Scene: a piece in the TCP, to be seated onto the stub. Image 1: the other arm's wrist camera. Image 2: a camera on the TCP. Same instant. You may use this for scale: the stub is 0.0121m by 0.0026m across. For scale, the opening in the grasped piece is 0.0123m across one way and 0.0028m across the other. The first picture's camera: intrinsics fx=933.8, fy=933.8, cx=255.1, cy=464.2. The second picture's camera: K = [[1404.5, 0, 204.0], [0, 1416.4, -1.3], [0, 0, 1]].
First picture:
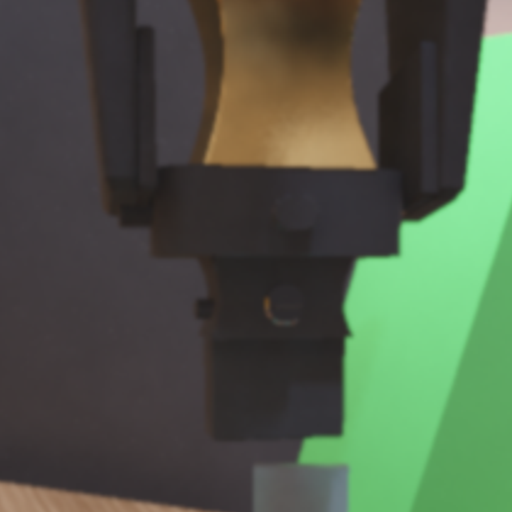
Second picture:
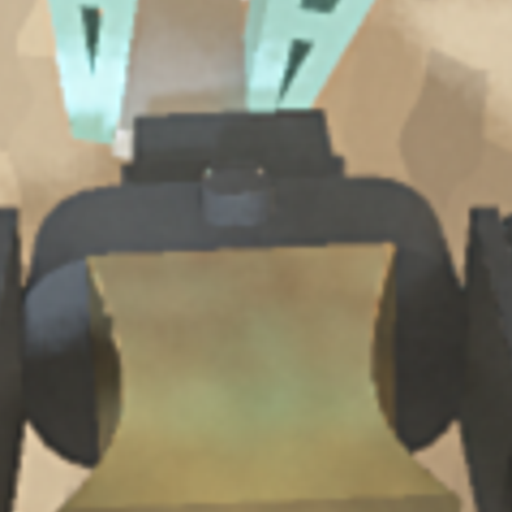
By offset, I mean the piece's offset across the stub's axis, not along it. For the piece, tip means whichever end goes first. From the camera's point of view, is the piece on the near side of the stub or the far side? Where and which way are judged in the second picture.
The near side.
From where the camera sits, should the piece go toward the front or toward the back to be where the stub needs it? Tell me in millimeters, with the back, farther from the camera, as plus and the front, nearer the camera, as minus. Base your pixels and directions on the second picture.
+2.9 mm
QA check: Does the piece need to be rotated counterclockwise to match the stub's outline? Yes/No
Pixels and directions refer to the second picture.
No
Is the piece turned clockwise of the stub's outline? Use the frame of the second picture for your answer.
No.
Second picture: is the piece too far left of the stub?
no
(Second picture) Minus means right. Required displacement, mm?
4.2 mm
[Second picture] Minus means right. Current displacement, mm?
-4.2 mm
